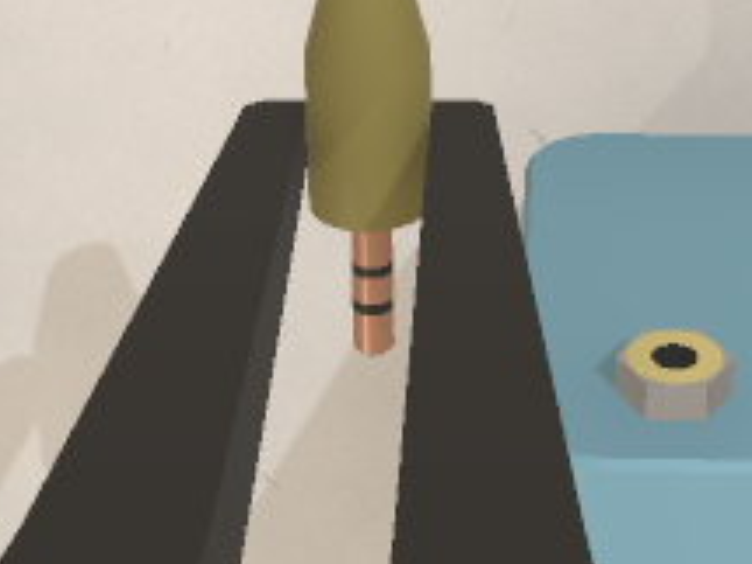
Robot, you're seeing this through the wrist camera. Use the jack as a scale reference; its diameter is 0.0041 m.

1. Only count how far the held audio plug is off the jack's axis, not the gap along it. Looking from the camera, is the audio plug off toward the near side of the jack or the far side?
Far side

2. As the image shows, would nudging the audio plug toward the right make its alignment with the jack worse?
No

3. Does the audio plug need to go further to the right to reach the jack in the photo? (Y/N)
Y

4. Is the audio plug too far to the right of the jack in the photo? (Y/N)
N
